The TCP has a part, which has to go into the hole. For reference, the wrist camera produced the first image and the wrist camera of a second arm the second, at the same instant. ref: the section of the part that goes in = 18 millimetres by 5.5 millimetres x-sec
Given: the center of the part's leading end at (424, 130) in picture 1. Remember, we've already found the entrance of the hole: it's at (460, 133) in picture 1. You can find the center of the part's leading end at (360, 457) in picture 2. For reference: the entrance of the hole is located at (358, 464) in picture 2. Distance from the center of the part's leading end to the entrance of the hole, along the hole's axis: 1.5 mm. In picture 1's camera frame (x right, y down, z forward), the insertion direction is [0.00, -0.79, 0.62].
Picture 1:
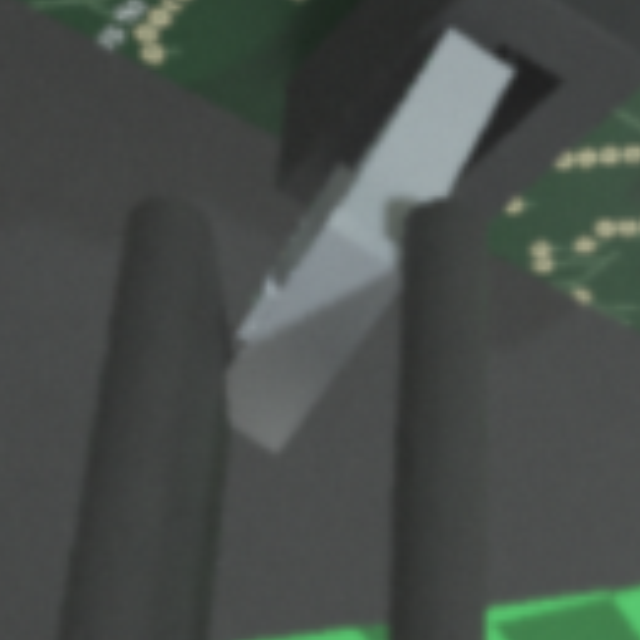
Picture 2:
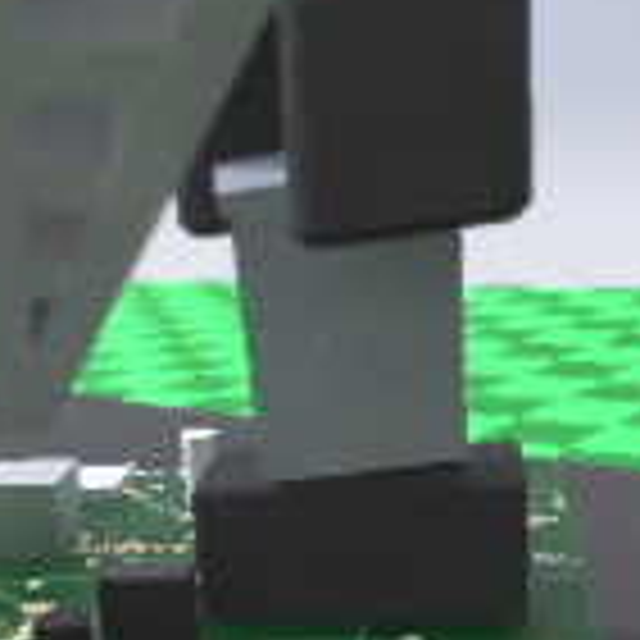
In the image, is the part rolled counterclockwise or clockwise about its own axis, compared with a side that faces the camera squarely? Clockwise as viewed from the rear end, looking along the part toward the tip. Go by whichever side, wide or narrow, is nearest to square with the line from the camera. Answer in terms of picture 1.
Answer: clockwise
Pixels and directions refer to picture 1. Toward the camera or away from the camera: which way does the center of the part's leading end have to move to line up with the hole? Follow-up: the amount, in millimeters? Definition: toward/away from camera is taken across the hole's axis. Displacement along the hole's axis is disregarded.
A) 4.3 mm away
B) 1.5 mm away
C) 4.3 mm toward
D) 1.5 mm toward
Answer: B
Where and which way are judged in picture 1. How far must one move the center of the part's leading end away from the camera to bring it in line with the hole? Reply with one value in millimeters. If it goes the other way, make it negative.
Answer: 1.5
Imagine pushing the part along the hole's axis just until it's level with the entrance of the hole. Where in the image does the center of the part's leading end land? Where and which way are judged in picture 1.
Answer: (425, 117)
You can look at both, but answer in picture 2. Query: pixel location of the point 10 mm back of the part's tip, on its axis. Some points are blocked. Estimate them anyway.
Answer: (352, 360)
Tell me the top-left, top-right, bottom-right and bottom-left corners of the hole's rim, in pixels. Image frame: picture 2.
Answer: (262, 459), (463, 453), (463, 470), (253, 475)
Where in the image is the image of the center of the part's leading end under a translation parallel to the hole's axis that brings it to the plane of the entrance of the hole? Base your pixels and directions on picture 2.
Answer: (360, 473)
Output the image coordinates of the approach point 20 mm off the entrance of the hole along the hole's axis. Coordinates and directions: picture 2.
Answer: (349, 244)
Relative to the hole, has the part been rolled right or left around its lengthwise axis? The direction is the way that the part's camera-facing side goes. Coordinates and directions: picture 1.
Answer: left
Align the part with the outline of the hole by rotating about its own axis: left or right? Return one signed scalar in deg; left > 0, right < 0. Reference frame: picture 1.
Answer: -9
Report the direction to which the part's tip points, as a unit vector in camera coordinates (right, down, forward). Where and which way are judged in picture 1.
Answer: [0.26, -0.61, 0.75]
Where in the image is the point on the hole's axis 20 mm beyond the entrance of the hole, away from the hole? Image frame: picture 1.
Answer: (457, 328)
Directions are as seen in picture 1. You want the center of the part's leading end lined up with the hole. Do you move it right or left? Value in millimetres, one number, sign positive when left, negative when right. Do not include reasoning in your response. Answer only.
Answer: -2.7
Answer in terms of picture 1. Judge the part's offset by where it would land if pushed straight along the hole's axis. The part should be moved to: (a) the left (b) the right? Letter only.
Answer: b
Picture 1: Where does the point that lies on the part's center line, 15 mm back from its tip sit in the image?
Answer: (363, 236)
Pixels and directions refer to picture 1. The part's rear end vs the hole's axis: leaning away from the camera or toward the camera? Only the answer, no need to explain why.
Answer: toward
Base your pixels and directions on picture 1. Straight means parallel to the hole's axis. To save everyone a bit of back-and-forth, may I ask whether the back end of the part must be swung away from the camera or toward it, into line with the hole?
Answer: Away
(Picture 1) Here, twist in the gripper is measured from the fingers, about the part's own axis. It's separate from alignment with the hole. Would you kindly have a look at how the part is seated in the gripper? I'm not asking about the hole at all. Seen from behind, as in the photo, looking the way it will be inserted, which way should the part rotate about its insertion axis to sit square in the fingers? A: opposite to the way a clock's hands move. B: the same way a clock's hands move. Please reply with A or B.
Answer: A
